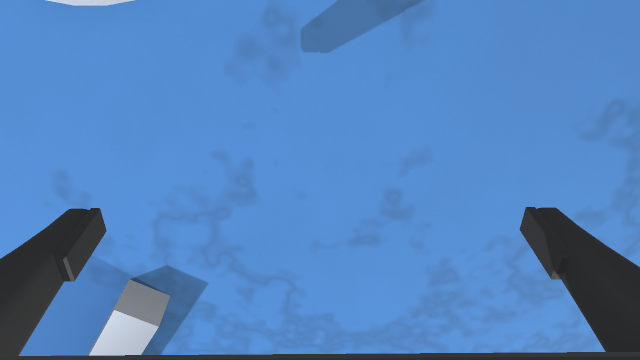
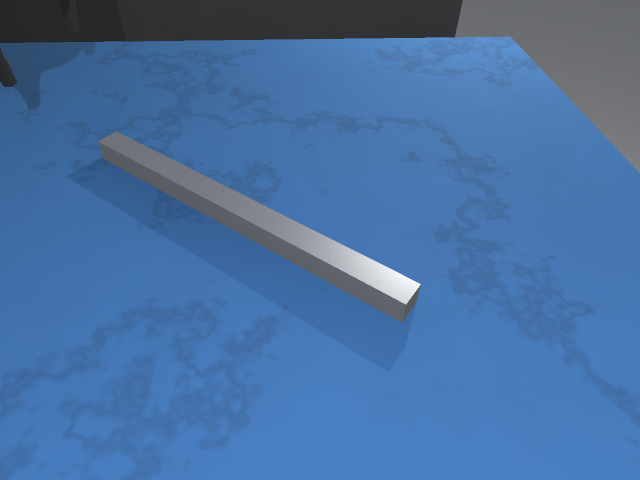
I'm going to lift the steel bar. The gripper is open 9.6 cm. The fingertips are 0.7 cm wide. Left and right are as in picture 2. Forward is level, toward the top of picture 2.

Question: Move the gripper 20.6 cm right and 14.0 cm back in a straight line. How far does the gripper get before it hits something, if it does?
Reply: All the way
